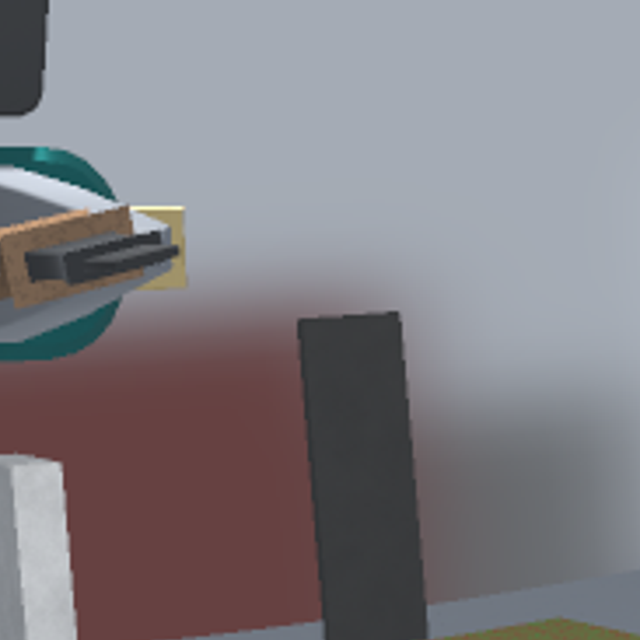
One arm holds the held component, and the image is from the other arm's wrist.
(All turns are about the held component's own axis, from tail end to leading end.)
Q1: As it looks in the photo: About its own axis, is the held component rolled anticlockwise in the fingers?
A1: yes
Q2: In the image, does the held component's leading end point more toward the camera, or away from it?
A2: toward
